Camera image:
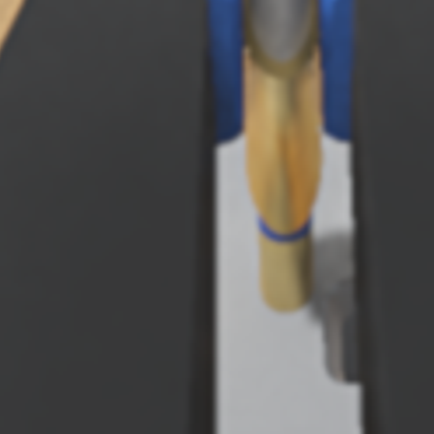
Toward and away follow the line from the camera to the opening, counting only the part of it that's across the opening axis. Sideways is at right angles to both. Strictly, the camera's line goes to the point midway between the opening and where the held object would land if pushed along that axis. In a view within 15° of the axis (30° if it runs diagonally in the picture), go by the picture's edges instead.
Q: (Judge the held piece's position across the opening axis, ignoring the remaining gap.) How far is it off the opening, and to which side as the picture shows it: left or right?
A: 2 mm to the left
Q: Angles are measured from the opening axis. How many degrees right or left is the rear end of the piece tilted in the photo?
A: 17° right.
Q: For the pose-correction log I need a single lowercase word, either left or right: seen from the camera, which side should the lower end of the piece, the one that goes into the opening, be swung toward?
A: right
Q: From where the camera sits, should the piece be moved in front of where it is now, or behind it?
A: in front
